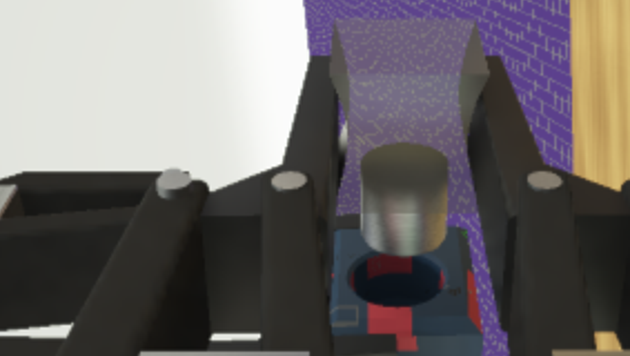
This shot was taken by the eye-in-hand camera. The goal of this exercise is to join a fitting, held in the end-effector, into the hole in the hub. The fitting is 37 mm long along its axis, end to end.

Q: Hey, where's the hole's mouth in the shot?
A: (397, 275)
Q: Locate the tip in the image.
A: (403, 233)
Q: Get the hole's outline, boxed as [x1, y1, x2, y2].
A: [350, 249, 444, 304]
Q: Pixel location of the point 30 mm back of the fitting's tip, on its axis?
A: (406, 85)
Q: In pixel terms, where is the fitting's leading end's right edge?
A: (443, 234)
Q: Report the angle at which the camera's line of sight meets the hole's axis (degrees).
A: 53.9°
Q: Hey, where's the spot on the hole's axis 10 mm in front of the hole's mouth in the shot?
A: (396, 232)
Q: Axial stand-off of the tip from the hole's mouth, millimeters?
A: 10.8 mm
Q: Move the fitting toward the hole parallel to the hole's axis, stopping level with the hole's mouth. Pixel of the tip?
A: (404, 281)
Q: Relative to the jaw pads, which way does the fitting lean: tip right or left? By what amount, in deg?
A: 0.0°
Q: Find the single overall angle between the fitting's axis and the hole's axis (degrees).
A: 1.8°
